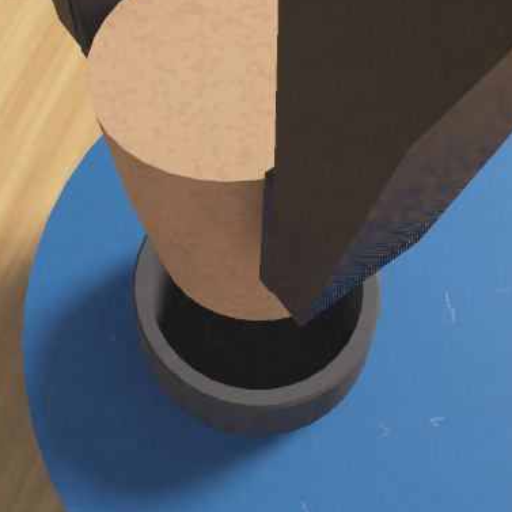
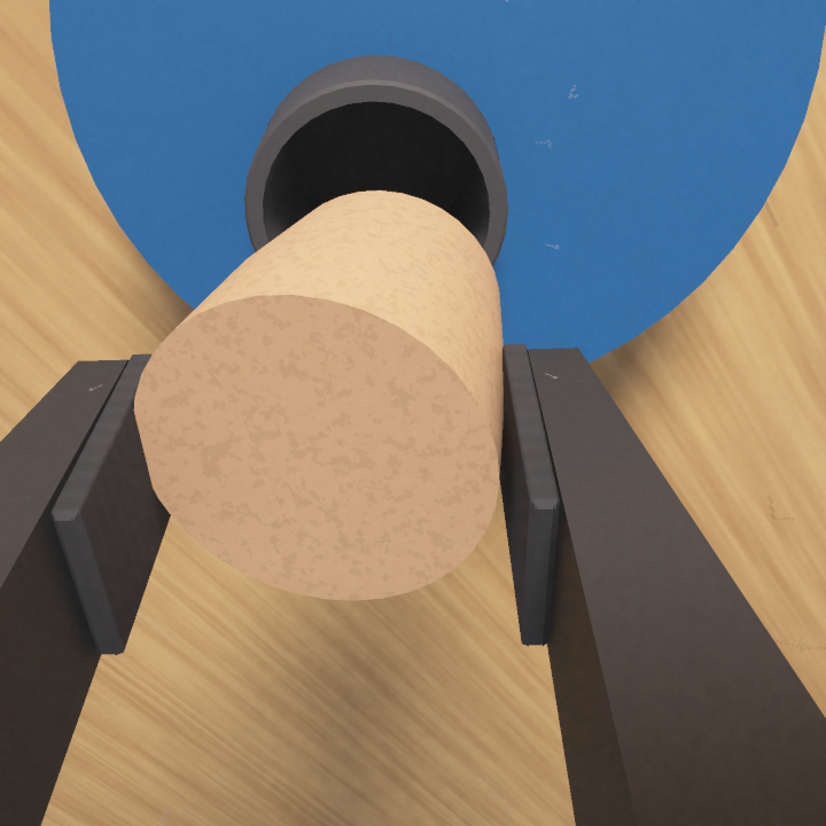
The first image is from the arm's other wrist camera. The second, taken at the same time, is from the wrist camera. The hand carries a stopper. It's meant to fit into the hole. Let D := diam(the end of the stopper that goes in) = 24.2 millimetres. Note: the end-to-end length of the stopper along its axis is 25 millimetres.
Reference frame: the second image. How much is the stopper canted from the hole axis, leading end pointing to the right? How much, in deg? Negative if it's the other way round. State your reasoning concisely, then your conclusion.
Leading end at (385, 301)
20 mm back along its center line: (330, 423)
If it were straight, that would be at (379, 427)
The difference has a component of 49.1 px to the left
At about 13.77 px/mm, that's 49.1 / 13.77 = 3.6 mm
Its back end leans asin(3.6 / 20) = 10° that way, so its leading end points to the right
So: 10
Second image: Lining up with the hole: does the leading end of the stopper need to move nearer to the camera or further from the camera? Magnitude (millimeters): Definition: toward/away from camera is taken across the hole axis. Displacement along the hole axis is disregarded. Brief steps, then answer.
The second image: leading end at (385, 301), hole at (376, 217)
The first image: leading end at (262, 225), hole at (255, 282)
Let g be the gap along the axis, d the offset away from the second image's camera, and s the offset to the right in the second image
s ≈ 1.5 mm
In the second image it looks 7.4 mm out along the axis: 0.37 g + 0.93 d - 0.02 s = 7.4
In the first image it looks 5.6 mm out along the axis: 0.38 g - 0.5 d - 0.78 s = 5.6
Solving: g = 18.6 mm, d = 0.6 mm
So: 0.6 mm nearer
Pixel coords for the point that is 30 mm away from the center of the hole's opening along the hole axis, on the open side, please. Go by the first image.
(261, 155)
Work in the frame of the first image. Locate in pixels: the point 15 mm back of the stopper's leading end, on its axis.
(248, 130)
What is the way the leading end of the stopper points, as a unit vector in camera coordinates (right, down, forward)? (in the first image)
[0.13, 0.69, 0.71]
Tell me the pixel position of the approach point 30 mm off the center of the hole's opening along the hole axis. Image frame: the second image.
(364, 358)
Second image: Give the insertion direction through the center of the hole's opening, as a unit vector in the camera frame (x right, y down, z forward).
[0.00, -0.56, 0.83]
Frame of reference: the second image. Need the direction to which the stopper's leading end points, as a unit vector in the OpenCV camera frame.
[0.18, -0.55, 0.82]
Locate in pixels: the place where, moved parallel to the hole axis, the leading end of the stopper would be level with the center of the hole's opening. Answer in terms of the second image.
(390, 223)
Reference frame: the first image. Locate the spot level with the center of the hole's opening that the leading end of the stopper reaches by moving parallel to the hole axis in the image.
(258, 295)
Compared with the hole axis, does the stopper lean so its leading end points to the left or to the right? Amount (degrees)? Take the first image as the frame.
6 deg right
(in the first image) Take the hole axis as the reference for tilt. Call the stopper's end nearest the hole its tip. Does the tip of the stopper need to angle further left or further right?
Further left
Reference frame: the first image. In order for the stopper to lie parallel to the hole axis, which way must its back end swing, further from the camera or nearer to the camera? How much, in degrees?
8 deg nearer
